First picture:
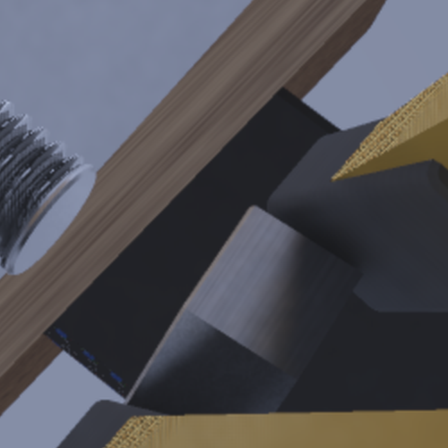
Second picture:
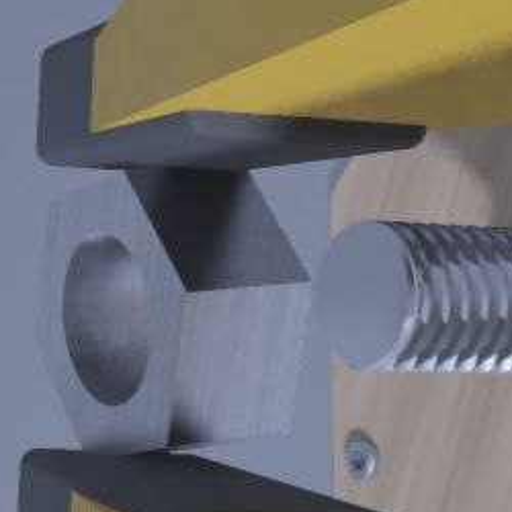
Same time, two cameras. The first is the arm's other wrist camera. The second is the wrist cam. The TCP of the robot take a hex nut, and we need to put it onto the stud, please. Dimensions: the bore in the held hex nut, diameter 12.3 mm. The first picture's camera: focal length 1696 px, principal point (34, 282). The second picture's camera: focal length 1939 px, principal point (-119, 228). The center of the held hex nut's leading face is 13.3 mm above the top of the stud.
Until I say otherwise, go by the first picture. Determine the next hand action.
Tilt the hex nut's tail end 5.5° down in the image and 3.7° closer to the camera, pivoting on its leading end. Move the hex nut 0.15 cm down in the image and 0.10 cm farther from the camera. Then slide it straight on.

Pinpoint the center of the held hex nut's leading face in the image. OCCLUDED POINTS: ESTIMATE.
(189, 306)

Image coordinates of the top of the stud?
(55, 223)

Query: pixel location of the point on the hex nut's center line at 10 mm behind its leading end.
(292, 372)

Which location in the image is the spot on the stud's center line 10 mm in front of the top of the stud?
(148, 296)

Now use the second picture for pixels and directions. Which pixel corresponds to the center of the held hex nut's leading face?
(226, 308)

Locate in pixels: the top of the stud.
(359, 295)

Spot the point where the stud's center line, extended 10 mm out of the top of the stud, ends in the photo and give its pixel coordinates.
(253, 291)

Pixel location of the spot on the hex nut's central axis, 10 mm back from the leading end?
(107, 319)

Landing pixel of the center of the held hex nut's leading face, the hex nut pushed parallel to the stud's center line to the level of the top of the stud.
(369, 312)

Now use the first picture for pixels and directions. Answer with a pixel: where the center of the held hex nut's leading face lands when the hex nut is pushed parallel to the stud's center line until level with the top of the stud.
(64, 208)
